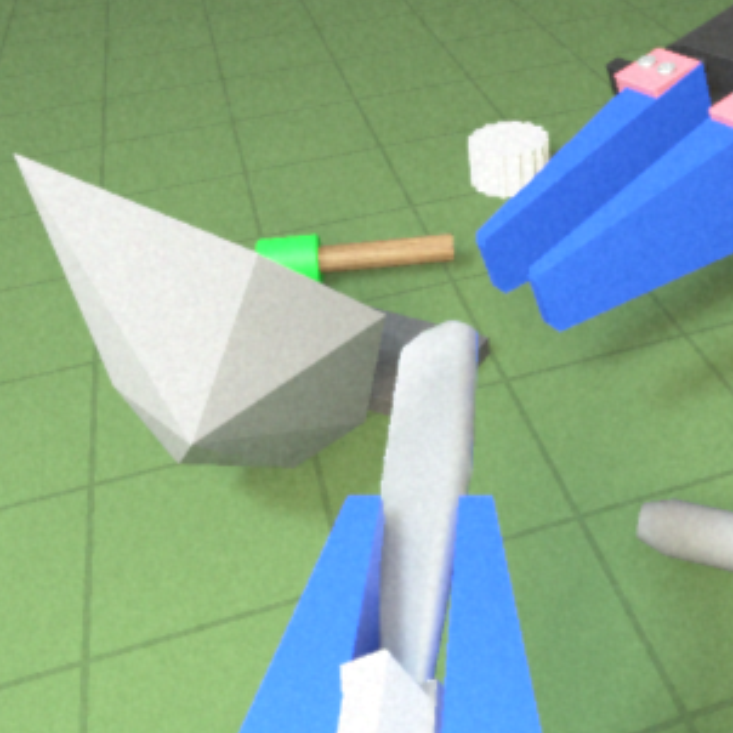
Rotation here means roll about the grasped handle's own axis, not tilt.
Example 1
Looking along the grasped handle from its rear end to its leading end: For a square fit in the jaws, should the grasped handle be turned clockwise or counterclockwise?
Clockwise

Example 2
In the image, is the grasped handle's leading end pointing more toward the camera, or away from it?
Away
